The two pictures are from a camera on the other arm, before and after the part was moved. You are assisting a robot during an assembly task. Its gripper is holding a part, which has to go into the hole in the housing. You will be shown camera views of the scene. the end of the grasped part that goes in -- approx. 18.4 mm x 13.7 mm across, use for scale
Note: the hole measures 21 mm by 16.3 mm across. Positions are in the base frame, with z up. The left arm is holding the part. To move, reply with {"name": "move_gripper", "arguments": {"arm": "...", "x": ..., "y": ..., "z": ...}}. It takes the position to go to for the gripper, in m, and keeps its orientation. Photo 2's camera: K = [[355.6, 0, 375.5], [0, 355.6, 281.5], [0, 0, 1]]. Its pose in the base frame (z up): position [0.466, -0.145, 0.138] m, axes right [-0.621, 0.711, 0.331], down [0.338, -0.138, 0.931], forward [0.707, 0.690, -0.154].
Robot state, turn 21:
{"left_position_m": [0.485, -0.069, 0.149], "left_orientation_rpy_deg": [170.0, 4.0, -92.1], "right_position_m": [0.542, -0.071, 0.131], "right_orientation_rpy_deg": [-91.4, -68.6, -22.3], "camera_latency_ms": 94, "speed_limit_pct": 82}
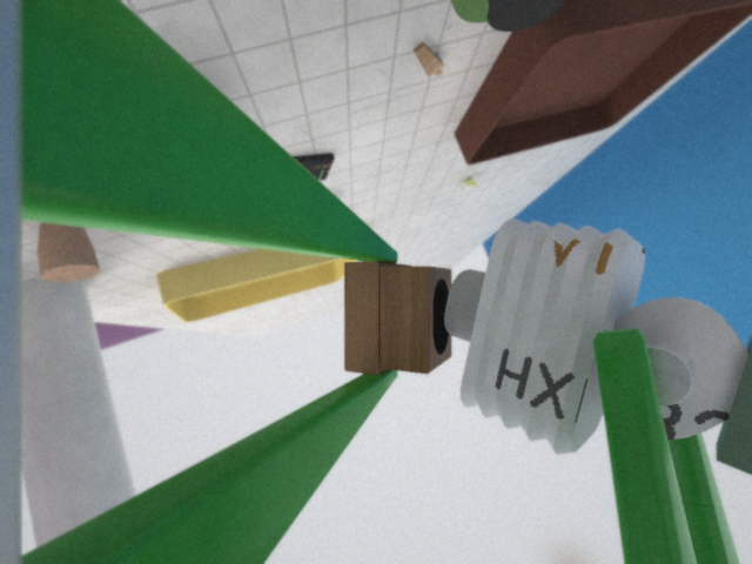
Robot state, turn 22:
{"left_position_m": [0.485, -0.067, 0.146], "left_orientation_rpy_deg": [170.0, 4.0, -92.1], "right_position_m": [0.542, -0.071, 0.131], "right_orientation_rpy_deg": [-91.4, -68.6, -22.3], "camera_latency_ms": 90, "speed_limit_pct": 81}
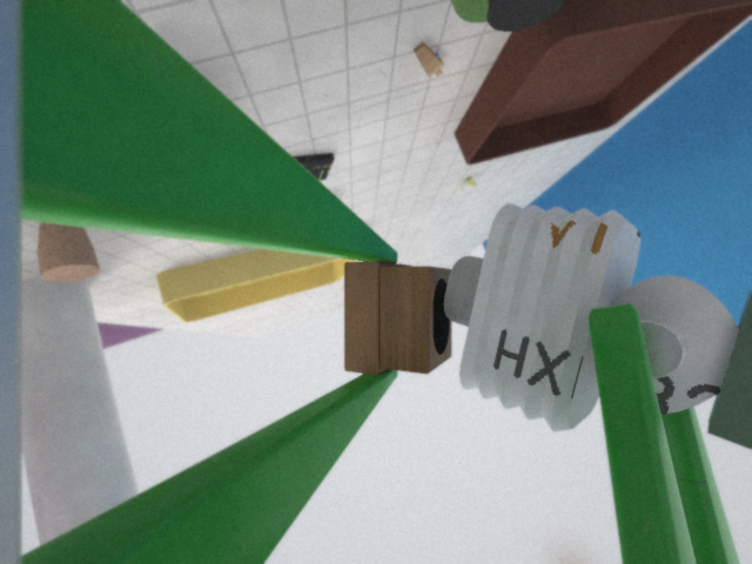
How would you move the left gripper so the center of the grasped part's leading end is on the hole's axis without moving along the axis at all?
{"name": "move_gripper", "arguments": {"arm": "left", "x": 0.487, "y": -0.069, "z": 0.153}}
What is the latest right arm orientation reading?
[-91.4, -68.6, -22.3]
